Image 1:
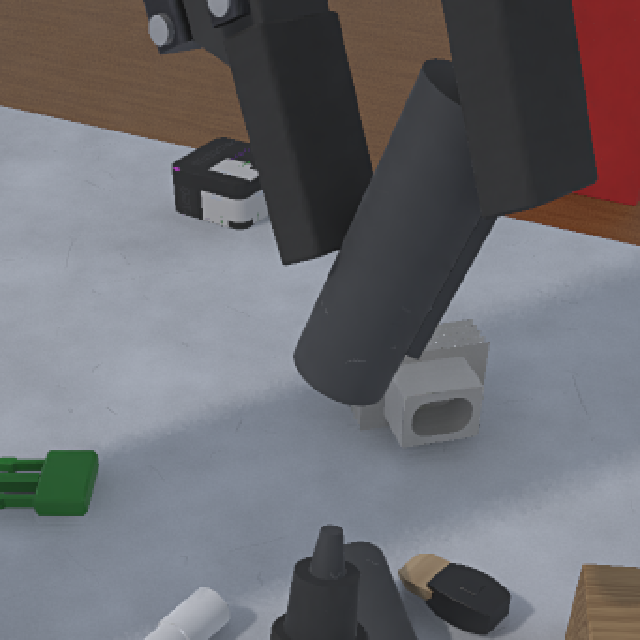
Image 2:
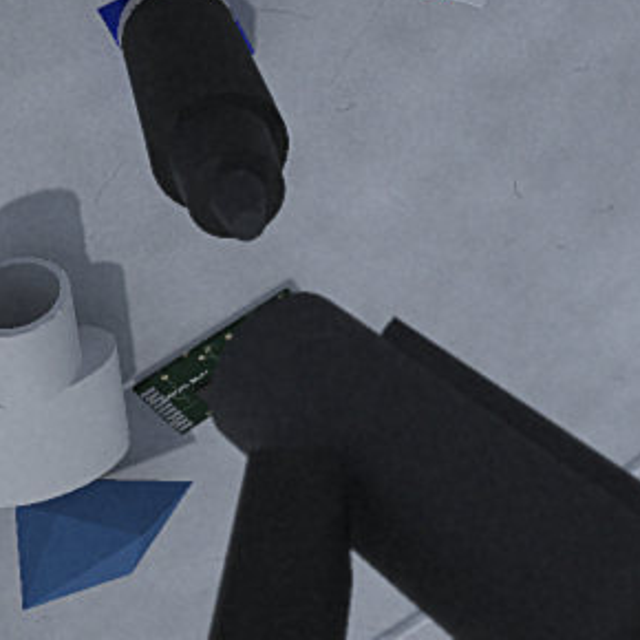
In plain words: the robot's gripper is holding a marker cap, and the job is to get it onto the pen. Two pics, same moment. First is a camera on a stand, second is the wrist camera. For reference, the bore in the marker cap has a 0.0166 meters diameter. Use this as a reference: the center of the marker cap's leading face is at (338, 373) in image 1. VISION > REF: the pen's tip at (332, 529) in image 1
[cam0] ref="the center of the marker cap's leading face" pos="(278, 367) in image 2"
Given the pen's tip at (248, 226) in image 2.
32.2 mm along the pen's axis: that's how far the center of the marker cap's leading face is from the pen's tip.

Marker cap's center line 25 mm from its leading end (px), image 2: (417, 475)
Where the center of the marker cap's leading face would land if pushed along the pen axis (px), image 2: (233, 235)
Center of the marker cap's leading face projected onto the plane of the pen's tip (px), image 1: (321, 527)
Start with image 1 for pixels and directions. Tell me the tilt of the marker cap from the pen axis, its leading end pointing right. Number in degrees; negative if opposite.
-18
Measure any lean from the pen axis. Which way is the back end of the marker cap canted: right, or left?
It's canted right.
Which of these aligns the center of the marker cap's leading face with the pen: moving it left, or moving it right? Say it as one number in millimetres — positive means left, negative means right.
-2.2
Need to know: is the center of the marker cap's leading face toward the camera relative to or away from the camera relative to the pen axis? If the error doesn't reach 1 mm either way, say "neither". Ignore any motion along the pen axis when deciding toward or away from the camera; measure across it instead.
neither
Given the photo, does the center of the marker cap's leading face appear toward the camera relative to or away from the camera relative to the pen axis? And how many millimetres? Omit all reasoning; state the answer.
Away, 0.5 mm
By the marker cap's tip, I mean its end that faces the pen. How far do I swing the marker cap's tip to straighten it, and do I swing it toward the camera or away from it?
16°, toward the camera
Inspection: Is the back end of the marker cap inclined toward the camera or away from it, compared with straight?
The back end is inclined 16° toward the camera.
